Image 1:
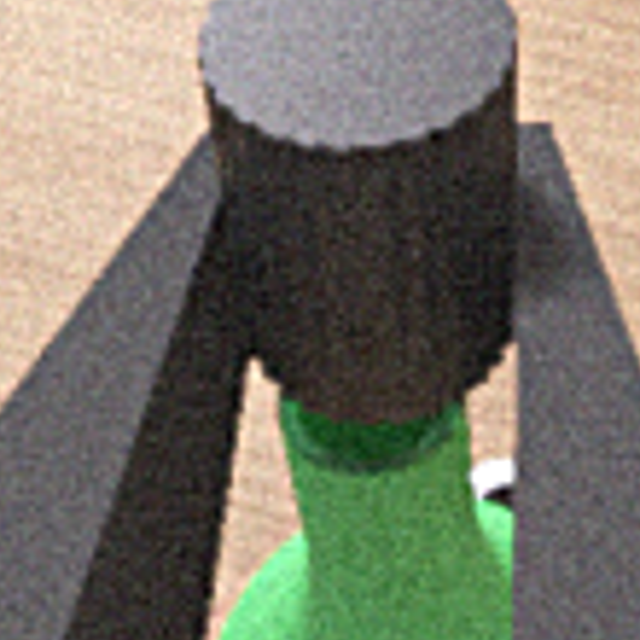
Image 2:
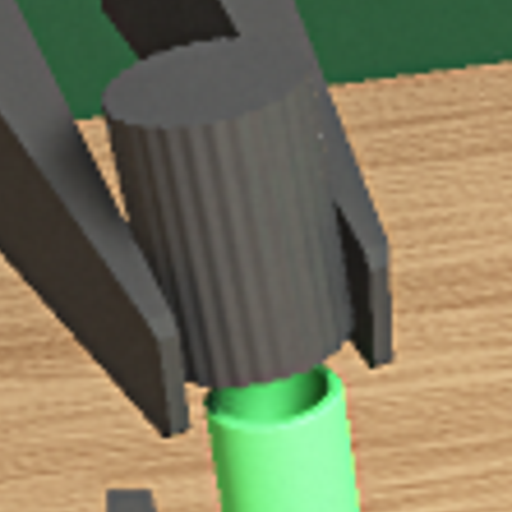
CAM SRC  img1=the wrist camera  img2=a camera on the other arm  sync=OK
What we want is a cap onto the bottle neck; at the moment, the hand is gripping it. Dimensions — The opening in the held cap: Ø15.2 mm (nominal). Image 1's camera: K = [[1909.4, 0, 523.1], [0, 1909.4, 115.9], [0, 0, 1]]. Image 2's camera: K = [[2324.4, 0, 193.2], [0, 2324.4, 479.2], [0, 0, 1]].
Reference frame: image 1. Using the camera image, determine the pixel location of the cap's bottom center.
[381, 312]
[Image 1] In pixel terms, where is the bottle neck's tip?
[370, 393]
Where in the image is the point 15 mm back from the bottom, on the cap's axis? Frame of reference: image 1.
[369, 166]
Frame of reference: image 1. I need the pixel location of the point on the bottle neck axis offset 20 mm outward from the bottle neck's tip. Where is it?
[342, 210]
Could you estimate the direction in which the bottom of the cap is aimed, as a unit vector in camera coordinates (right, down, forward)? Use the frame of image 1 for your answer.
[0.00, 0.70, 0.71]
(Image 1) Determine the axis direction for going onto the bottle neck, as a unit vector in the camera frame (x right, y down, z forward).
[0.04, 0.70, 0.71]
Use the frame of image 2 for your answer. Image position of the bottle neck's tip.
[272, 391]
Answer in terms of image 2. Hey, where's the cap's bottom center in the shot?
[254, 336]
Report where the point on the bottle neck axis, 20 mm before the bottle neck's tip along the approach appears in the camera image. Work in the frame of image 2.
[245, 210]
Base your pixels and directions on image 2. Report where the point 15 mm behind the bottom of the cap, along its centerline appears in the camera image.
[228, 197]
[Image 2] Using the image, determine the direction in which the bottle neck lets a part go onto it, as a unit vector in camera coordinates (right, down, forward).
[0.15, 0.84, 0.52]
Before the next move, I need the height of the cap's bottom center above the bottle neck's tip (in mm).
7
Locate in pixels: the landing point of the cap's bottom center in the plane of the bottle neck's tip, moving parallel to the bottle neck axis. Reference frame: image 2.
[264, 402]
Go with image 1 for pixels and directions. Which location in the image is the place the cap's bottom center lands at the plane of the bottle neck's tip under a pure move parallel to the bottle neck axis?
[390, 376]
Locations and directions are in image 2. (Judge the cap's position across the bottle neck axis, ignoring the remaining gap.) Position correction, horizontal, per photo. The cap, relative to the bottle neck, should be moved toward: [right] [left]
Right
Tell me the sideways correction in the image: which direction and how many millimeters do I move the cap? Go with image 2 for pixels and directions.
Right, 1 mm
